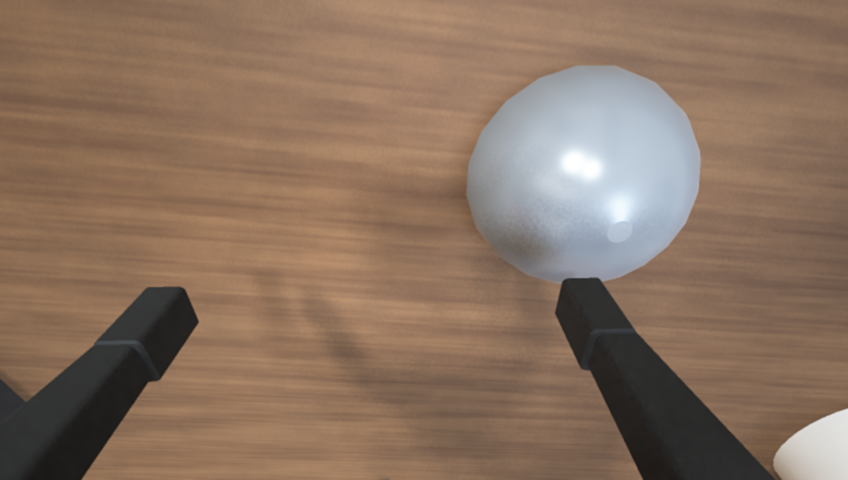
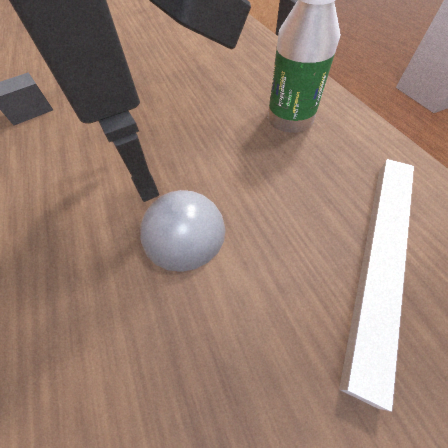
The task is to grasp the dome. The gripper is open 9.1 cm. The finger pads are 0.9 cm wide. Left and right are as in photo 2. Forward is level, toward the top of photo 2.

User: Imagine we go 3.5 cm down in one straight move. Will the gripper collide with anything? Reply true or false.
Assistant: true
